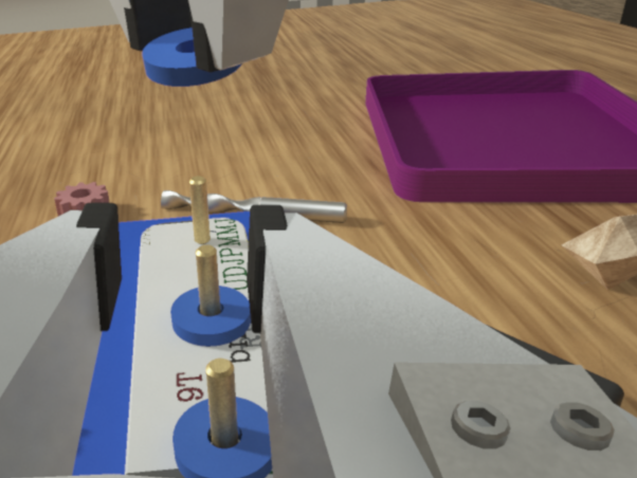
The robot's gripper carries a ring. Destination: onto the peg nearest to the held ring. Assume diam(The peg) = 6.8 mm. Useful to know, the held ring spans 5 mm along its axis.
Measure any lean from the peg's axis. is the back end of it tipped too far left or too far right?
left
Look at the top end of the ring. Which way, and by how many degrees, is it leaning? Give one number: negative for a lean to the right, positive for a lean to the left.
+4.1°
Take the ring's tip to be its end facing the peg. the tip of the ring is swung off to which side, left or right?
right
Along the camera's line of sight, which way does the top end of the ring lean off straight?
Toward the camera
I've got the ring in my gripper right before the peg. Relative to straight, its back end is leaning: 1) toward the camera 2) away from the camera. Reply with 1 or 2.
1
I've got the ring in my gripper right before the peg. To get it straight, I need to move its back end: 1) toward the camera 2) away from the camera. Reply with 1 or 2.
2
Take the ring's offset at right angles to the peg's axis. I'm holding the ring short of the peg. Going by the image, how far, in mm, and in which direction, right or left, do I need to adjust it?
0.7 mm, left
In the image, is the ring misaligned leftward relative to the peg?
No
